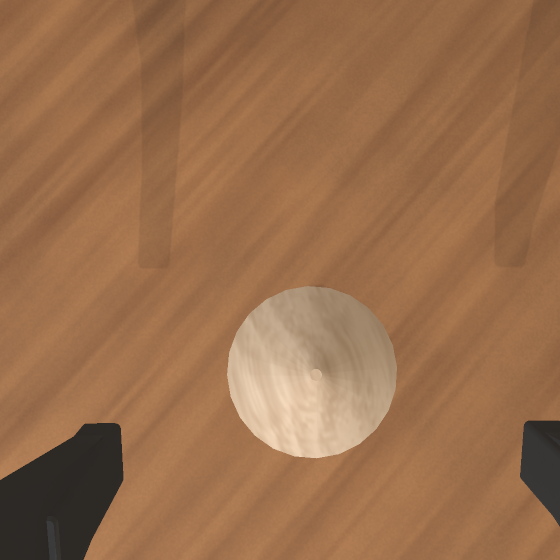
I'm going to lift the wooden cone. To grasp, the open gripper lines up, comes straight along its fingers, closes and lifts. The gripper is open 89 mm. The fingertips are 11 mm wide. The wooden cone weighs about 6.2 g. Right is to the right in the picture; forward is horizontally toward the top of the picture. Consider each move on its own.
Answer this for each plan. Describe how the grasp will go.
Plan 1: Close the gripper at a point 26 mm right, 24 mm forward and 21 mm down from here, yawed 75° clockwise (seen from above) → The fingers miss it, and close on air.
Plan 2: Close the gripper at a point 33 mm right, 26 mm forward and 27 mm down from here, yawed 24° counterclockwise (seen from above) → A finger hits the wooden cone on the way in.
